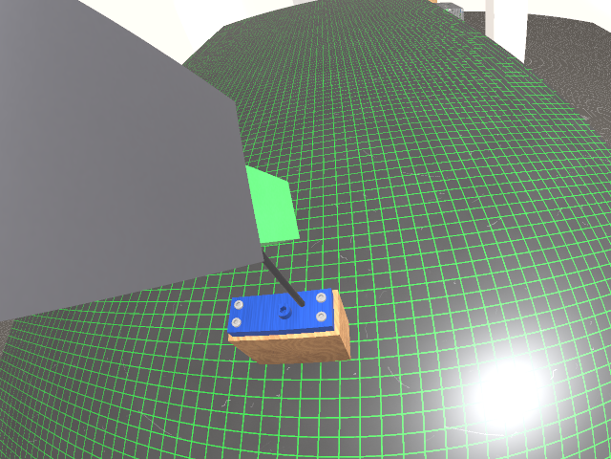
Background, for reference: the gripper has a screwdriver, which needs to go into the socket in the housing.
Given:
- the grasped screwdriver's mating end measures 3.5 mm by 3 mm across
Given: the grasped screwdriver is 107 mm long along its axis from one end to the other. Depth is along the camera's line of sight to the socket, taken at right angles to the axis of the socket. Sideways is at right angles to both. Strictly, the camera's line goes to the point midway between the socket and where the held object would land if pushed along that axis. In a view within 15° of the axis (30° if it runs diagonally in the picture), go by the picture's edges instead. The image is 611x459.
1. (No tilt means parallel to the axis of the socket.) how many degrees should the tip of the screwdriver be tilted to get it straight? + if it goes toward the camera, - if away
-4°
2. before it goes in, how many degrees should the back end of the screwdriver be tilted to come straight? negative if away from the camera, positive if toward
+4°
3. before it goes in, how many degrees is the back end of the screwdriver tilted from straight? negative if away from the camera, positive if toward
-4°
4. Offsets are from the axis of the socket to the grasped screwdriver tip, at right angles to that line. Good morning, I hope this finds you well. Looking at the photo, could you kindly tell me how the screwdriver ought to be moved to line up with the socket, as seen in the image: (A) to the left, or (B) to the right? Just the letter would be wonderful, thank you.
A
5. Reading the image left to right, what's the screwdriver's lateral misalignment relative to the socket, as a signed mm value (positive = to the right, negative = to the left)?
+10 mm
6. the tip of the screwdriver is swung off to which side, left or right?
right
